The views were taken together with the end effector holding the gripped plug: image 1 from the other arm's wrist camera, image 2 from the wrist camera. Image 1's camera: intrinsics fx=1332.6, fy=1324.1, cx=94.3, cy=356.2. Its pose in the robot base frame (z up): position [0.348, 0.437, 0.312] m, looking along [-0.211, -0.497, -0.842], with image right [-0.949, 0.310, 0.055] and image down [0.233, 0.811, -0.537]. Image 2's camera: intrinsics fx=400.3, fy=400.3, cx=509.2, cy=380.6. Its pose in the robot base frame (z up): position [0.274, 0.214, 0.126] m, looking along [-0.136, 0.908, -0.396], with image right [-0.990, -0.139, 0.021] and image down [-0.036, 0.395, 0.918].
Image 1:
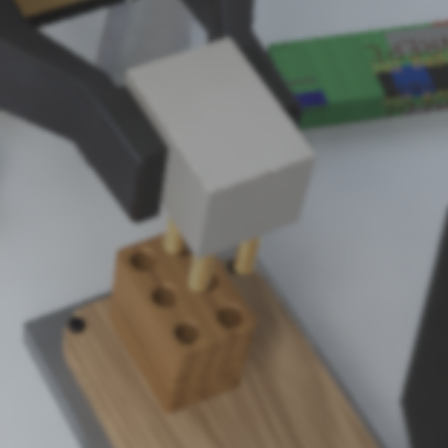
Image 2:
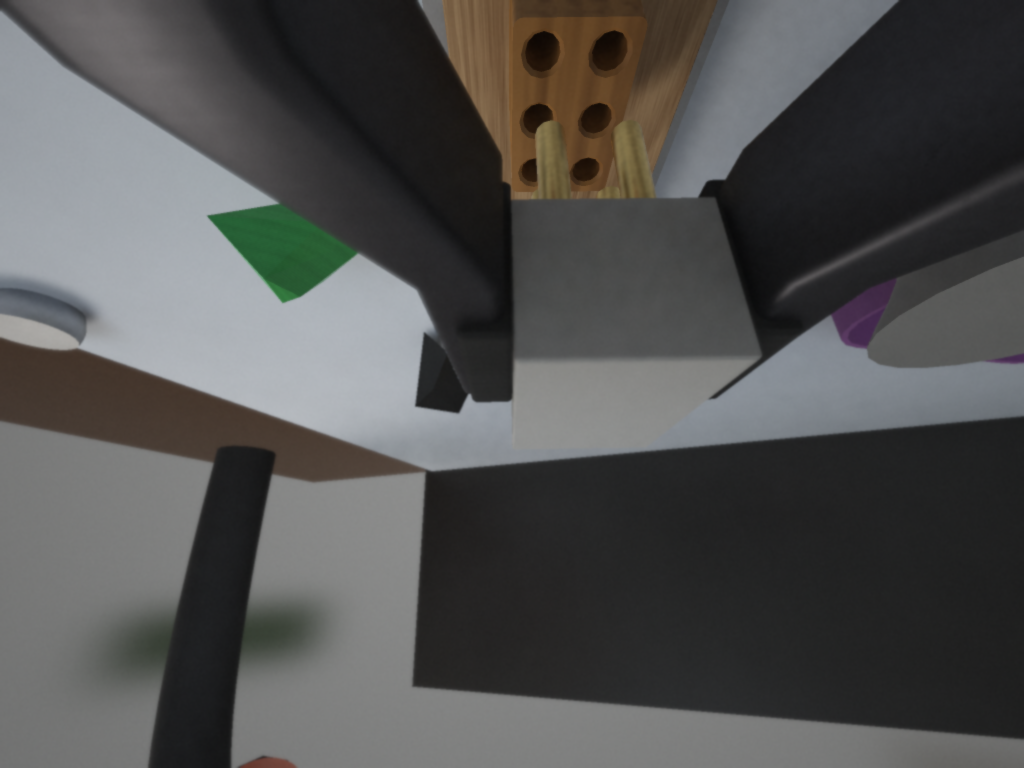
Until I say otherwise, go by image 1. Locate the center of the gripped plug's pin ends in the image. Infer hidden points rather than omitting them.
(196, 237)
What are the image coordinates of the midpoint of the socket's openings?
(185, 287)
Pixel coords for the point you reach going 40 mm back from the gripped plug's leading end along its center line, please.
(218, 120)
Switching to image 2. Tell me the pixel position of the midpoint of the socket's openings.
(567, 121)
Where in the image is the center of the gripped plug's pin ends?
(576, 197)
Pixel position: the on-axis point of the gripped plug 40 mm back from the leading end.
(598, 398)
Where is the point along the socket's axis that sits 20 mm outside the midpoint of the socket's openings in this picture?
(576, 192)
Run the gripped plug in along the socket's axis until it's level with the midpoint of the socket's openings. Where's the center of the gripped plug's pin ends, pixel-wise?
(567, 123)
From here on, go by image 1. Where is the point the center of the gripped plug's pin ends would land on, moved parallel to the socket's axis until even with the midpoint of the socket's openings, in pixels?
(186, 288)
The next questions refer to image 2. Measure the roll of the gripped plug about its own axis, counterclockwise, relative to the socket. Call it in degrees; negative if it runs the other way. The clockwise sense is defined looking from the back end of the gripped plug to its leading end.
0
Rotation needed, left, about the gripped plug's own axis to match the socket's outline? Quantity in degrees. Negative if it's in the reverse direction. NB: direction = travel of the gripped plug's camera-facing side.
0
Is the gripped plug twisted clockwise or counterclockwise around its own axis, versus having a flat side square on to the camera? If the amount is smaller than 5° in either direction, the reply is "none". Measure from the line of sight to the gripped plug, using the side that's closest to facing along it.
Clockwise
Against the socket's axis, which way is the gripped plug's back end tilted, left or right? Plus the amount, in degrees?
0°
